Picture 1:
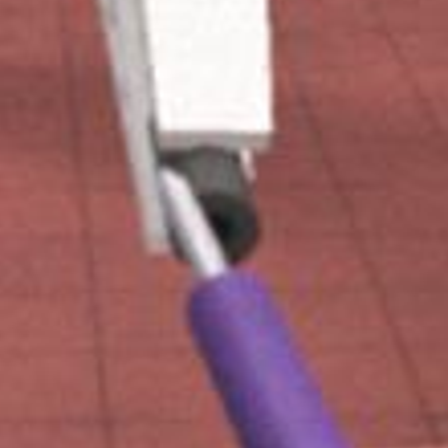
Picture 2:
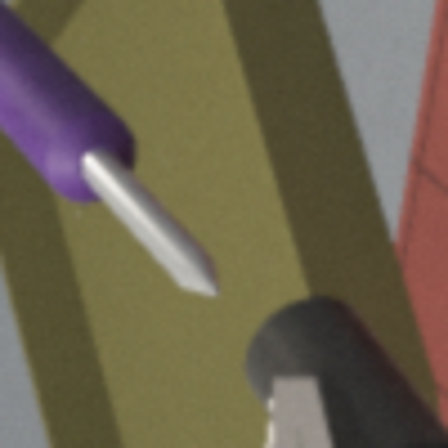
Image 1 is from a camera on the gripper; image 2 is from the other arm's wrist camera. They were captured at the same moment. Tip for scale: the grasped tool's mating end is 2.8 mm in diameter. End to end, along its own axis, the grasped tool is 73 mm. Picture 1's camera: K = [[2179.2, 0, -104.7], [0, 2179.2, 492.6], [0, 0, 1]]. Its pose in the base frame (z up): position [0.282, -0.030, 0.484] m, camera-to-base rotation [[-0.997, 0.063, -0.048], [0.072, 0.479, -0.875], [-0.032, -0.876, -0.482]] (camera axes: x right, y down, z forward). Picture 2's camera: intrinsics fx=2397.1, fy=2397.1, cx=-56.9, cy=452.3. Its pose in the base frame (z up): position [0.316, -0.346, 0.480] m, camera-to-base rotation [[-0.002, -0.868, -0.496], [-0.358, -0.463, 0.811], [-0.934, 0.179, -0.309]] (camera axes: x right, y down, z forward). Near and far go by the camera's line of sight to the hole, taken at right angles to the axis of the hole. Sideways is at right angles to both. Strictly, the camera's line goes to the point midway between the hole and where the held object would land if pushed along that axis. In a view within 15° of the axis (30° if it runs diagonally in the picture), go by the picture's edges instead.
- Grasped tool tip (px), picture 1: (163, 171)
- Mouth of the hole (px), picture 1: (214, 233)
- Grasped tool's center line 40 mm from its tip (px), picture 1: (268, 395)
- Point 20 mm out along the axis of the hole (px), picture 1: (238, 341)
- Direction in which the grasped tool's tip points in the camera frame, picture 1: [-0.10, -0.56, 0.82]
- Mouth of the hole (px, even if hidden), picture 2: (303, 348)
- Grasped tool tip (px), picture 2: (217, 294)
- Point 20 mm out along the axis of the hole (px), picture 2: (201, 208)
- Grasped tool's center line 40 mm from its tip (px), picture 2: (36, 97)
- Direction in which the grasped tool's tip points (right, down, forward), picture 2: [0.27, 0.45, -0.85]
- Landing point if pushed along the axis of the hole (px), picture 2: (218, 295)
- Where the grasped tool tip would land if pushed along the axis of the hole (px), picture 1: (162, 170)

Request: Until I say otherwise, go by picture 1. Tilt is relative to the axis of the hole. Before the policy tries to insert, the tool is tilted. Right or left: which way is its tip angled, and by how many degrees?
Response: Left, 7 degrees

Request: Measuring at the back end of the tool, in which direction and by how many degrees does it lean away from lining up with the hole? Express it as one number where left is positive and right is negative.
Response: -7°

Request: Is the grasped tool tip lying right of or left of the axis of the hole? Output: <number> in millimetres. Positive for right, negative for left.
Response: -4

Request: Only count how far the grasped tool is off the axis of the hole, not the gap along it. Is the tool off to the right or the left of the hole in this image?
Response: The left

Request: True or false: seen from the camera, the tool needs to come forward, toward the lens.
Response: False

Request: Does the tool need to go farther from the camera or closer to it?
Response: Farther from the camera, by 8 mm.
